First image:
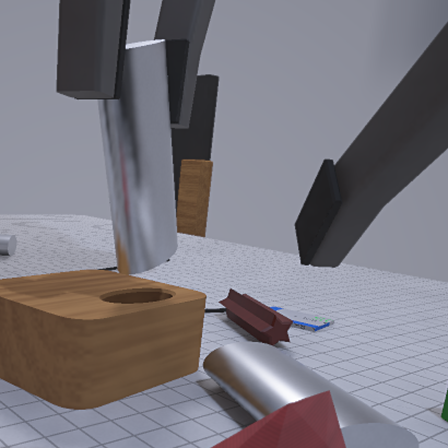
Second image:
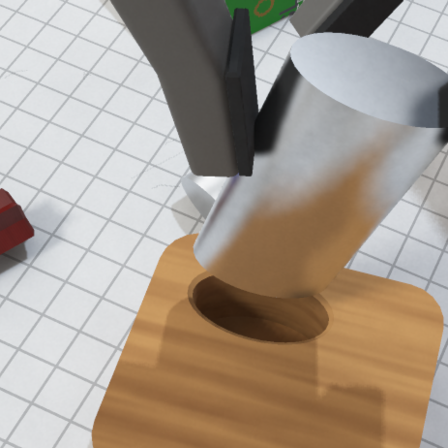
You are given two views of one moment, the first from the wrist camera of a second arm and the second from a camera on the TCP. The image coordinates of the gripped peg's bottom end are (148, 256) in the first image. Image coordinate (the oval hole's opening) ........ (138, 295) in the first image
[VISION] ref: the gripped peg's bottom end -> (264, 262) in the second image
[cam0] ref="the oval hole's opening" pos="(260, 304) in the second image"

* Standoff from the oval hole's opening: 13.2 mm
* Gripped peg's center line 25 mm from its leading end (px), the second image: (305, 200)
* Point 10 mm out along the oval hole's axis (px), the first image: (141, 264)
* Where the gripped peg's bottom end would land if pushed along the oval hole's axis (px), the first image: (145, 296)
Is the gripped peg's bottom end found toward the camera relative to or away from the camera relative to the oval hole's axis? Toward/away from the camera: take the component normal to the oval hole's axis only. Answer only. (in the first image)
Toward
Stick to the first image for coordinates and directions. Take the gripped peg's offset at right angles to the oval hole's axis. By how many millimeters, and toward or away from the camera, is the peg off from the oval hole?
1.5 mm toward the camera.
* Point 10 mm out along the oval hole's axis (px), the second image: (261, 281)
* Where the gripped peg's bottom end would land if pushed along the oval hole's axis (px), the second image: (263, 294)
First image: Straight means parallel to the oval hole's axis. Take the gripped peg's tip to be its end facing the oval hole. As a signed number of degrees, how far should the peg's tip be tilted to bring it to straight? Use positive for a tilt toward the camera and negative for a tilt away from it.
+14.1°
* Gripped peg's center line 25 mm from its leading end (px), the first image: (141, 176)
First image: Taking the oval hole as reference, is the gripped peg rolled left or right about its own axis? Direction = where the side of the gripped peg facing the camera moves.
Right
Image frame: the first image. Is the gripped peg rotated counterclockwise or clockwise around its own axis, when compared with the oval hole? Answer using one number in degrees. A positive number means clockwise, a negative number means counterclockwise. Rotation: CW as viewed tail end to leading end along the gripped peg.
-11.1
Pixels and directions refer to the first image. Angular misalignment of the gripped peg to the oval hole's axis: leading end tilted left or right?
Right
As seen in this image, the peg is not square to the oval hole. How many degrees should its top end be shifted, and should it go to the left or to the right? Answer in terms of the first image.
9.2 degrees, to the right
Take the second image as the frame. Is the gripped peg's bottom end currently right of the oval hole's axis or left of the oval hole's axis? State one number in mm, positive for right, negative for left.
0.5
